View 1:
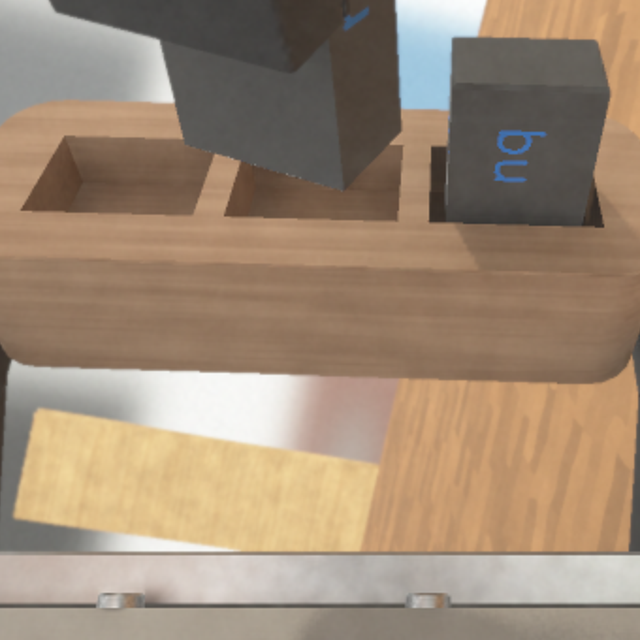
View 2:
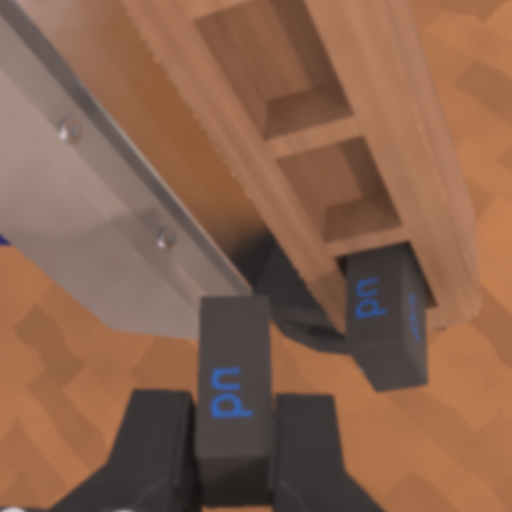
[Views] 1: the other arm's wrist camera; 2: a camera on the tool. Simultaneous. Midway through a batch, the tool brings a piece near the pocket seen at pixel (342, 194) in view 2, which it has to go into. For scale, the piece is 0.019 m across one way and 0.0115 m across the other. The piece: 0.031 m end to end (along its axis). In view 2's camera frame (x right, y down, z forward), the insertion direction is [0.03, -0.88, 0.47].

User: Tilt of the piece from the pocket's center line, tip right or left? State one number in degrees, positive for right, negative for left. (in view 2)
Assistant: -5

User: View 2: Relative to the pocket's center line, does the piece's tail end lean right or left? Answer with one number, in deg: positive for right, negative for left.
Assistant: 5

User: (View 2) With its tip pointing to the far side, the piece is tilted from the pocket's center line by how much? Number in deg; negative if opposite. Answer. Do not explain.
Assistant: 5

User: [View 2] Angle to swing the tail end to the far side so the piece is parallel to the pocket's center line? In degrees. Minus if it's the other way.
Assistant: 5

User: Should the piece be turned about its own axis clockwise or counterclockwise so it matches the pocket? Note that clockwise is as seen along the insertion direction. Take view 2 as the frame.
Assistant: Counterclockwise

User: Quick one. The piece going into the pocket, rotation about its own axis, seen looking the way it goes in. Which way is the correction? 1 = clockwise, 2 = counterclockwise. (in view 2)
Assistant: 2

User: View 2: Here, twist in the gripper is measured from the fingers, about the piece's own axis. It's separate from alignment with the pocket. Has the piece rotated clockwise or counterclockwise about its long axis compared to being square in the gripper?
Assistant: Clockwise

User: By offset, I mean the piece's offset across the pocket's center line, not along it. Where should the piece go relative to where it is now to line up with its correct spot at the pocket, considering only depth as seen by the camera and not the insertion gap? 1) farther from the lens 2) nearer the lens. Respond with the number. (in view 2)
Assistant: 2

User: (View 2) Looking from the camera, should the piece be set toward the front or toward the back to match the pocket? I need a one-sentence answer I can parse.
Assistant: It should be set toward the front.
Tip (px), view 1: [294, 142]
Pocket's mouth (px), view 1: [318, 178]
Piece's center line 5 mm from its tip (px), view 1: [288, 99]
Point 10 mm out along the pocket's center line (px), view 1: [312, 124]
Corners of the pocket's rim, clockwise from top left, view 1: [247, 140], [403, 144], [397, 221], [223, 216]
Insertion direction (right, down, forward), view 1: [-0.01, 0.73, 0.68]
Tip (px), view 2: [236, 328]
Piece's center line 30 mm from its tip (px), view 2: [237, 480]
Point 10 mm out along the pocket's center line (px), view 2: [340, 237]
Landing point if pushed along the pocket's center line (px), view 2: [247, 226]
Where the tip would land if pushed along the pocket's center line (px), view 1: [314, 288]

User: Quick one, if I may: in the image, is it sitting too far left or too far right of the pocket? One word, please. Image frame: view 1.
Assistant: left
